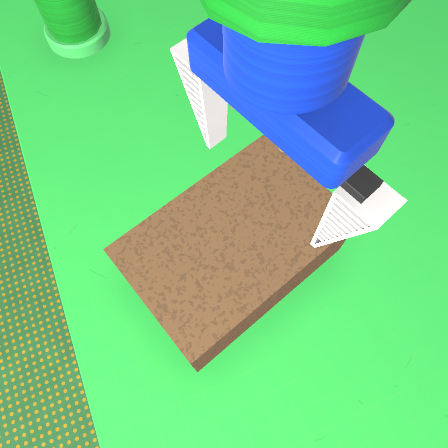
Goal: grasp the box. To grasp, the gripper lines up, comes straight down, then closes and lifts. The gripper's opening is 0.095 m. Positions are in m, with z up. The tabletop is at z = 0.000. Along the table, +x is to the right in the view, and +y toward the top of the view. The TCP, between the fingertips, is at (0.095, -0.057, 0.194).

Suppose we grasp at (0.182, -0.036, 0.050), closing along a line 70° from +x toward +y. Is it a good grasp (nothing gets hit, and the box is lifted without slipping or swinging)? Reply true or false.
false
